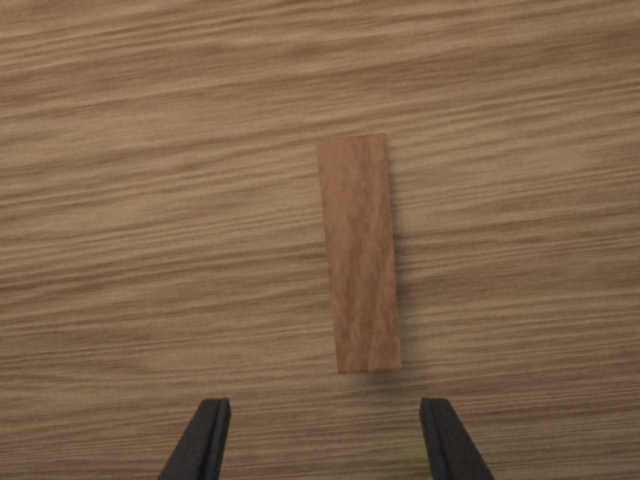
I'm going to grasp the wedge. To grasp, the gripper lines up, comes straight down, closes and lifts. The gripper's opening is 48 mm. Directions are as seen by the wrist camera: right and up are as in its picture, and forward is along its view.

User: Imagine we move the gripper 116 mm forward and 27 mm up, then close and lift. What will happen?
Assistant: A finger hits the wedge on the way in.

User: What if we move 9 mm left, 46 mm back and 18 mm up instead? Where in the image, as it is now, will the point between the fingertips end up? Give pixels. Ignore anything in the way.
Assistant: (268, 393)
